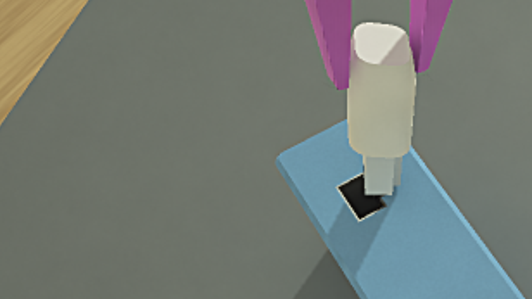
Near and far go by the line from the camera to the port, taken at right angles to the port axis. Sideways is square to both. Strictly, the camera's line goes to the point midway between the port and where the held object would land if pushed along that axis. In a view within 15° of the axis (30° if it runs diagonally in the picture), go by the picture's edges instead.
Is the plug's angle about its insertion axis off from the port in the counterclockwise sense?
No.
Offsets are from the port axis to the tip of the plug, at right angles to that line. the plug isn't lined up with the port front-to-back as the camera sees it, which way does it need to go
forward, toward the camera
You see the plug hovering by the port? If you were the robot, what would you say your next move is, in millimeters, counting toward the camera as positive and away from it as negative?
+2 mm
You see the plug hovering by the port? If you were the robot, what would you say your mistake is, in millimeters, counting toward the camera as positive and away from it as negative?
-2 mm
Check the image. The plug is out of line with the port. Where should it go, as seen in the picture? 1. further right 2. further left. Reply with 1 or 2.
2
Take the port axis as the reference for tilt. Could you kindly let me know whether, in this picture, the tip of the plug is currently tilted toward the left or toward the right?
The tip is tilted toward the left.
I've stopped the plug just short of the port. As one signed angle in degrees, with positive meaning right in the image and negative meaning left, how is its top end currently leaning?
18°
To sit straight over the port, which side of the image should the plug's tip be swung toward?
Right
